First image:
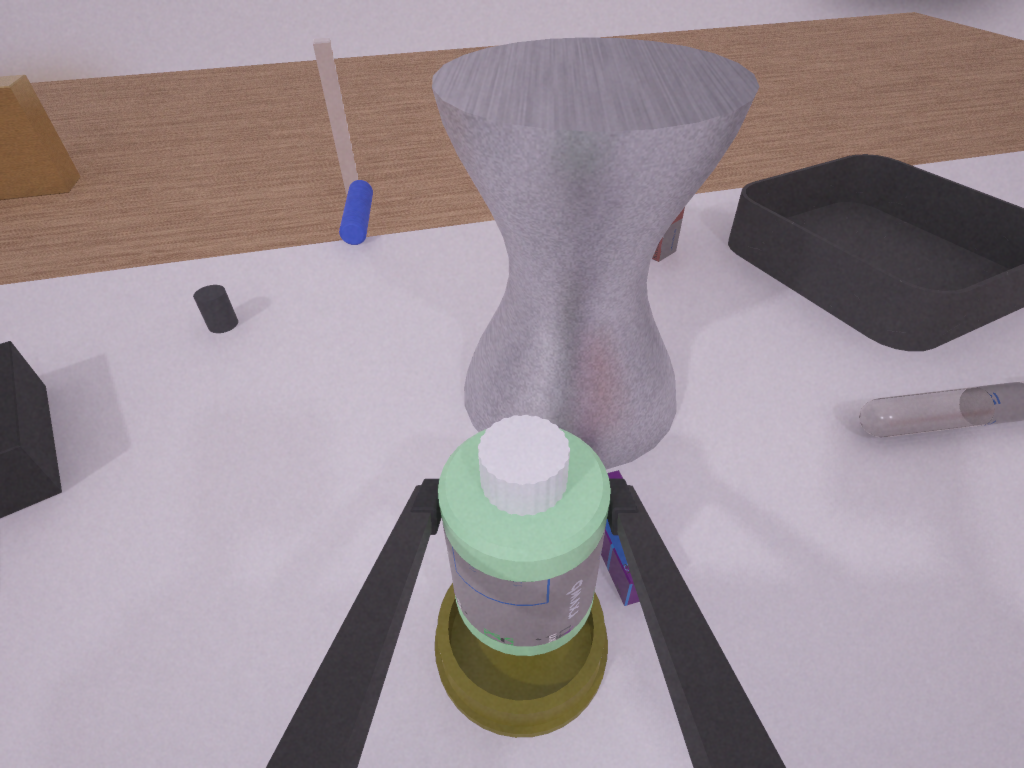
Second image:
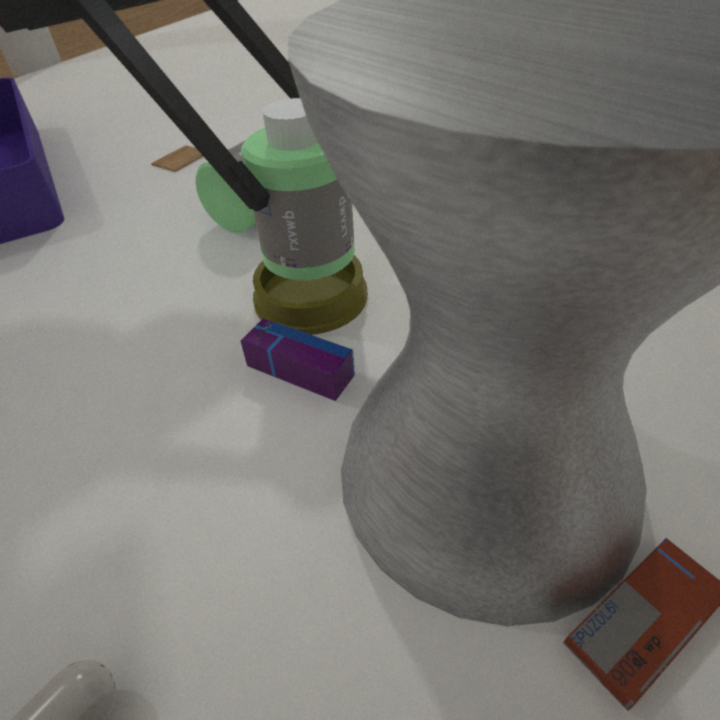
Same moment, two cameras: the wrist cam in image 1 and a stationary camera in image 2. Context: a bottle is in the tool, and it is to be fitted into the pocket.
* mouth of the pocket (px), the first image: (520, 621)
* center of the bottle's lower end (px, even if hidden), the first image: (524, 588)
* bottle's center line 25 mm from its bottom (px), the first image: (524, 545)
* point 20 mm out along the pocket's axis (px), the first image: (520, 592)
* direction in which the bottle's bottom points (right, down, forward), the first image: [0.02, 0.73, 0.68]
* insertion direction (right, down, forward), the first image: [0.02, 0.73, 0.68]
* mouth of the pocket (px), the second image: (307, 273)
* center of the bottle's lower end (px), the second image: (309, 255)
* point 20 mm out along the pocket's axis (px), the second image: (303, 238)
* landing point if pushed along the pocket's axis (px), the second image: (312, 278)
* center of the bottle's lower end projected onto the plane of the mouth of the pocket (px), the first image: (524, 607)

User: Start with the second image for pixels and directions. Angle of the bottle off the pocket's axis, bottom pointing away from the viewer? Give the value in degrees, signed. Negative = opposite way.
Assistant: 0

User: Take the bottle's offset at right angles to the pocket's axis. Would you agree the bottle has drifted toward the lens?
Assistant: Yes

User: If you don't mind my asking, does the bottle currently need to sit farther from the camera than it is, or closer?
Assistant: farther
